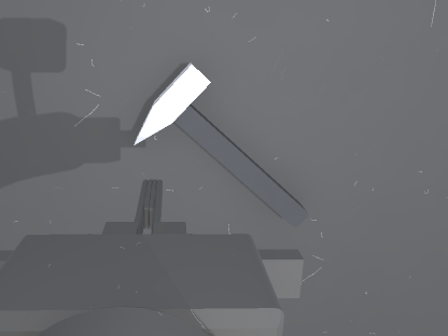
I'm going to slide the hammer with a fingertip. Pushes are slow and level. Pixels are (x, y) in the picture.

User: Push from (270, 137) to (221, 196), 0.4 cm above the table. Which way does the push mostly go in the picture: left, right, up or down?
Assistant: down

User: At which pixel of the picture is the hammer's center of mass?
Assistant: (181, 108)

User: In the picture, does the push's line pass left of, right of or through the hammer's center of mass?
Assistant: Right of it

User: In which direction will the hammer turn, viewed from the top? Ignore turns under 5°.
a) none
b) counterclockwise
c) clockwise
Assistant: c
